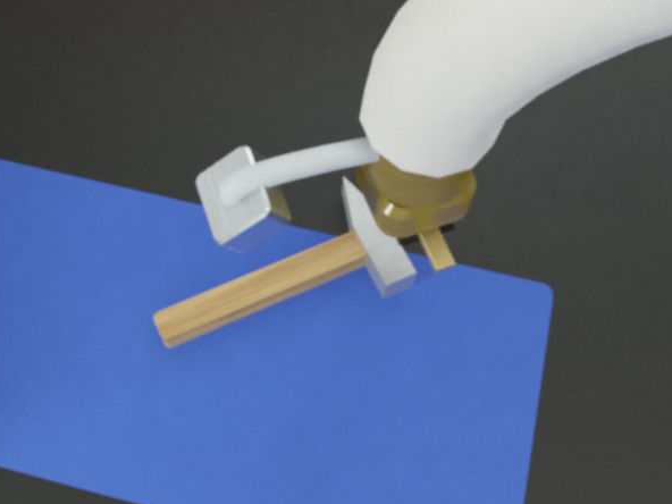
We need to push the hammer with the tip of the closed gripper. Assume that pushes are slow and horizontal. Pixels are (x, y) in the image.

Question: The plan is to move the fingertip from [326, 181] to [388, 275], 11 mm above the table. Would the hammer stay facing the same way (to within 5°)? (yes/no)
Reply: yes
